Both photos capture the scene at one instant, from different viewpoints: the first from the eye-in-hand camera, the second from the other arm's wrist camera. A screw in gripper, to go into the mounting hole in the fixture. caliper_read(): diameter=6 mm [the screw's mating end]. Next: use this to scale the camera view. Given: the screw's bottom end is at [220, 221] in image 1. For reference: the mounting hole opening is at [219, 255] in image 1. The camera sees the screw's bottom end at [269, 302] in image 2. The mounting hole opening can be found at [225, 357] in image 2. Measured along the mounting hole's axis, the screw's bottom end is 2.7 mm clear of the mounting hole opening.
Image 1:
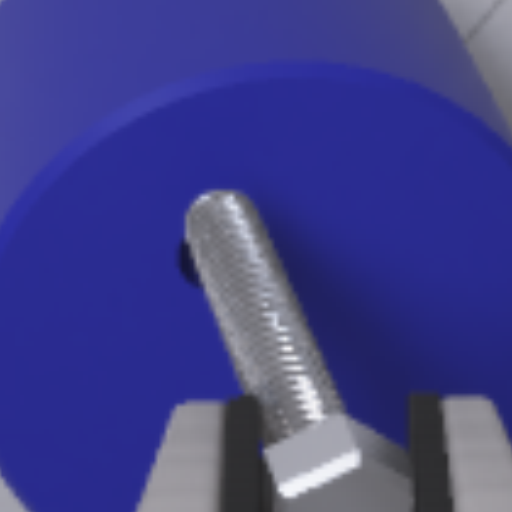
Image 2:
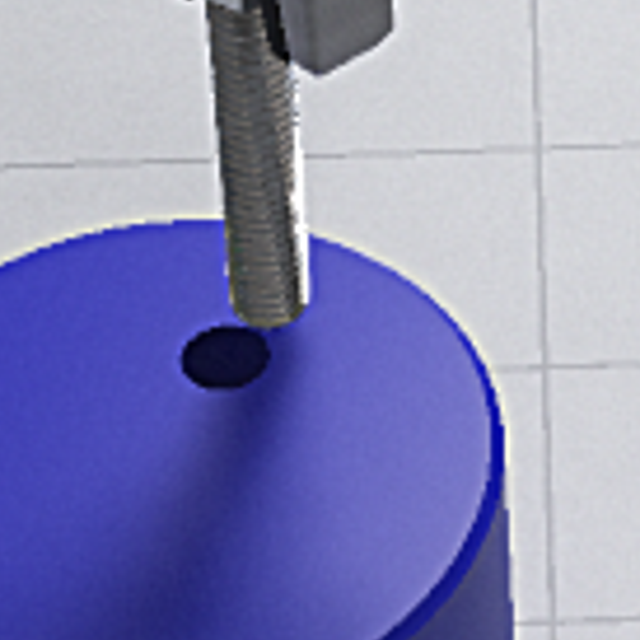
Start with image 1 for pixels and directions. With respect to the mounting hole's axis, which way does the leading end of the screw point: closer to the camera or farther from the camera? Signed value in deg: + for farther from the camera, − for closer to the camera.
-1

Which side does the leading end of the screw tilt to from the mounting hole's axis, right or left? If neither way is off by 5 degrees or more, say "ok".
ok

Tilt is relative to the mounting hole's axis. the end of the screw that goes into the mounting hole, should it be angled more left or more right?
right

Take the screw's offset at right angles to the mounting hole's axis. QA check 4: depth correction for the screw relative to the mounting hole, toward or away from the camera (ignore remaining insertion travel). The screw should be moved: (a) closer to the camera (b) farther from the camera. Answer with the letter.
b

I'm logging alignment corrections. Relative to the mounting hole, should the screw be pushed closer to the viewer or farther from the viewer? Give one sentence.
It should be pushed farther from the viewer.
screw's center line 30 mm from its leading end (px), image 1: [307, 435]
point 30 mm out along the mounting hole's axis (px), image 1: [273, 472]
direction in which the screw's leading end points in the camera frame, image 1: [-0.22, -0.36, 0.91]
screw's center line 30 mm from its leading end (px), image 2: [249, 18]
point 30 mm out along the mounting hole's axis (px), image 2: [183, 61]
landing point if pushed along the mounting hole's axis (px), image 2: [272, 327]
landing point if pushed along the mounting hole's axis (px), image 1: [216, 204]
